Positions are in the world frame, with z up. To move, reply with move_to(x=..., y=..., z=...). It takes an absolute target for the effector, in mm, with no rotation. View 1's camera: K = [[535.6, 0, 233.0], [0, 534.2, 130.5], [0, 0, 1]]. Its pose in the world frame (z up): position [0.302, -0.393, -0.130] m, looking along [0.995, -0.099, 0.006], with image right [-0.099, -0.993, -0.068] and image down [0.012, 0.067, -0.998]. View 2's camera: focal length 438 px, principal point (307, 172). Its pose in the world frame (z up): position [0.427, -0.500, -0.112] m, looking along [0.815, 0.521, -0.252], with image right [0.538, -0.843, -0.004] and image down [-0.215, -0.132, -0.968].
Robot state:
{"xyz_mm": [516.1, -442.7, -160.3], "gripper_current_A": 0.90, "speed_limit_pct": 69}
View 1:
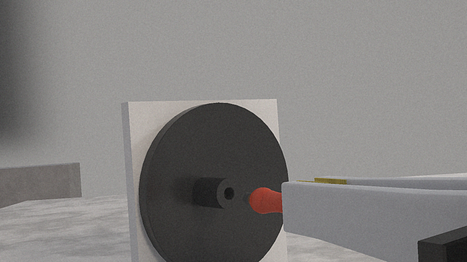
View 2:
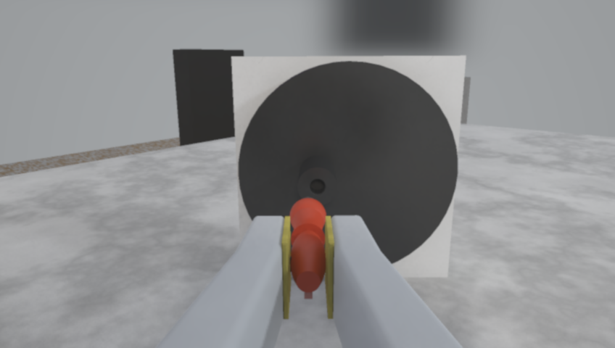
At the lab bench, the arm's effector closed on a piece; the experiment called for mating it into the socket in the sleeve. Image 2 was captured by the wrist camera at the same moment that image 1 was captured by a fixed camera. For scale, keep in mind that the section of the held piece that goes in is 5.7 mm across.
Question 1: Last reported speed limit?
69%
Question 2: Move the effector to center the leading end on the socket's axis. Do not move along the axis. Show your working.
Now at [516.1, -442.7, -160.3]
Move by [1.8, -3.0, 1.0]
x: 516.1 + 1.8 = 517.9
y: -442.7 - 3.0 = -445.7
z: -160.3 + 1.0 = -159.3
So: move_to(x=517.9, y=-445.7, z=-159.3)
